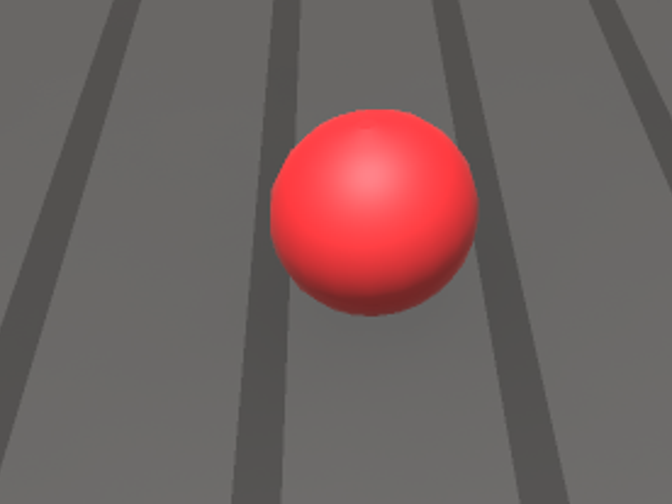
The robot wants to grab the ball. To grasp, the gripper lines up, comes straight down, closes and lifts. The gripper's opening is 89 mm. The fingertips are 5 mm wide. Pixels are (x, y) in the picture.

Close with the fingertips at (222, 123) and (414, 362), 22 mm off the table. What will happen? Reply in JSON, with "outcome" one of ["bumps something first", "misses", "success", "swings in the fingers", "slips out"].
{"outcome": "slips out"}
